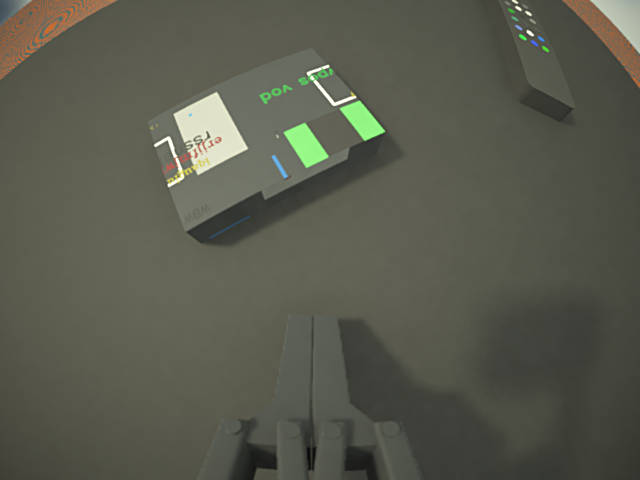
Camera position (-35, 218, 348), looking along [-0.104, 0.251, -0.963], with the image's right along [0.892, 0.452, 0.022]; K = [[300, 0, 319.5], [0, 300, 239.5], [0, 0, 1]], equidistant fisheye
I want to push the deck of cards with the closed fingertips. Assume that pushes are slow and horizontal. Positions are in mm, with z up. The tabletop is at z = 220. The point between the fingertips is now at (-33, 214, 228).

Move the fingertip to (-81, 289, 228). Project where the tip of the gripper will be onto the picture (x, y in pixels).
(296, 140)

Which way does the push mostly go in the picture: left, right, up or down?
up

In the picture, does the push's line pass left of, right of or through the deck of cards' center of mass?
Right of it

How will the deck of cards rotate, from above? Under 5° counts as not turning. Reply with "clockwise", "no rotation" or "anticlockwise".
anticlockwise

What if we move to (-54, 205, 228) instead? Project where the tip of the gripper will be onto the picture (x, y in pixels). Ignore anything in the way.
(255, 329)
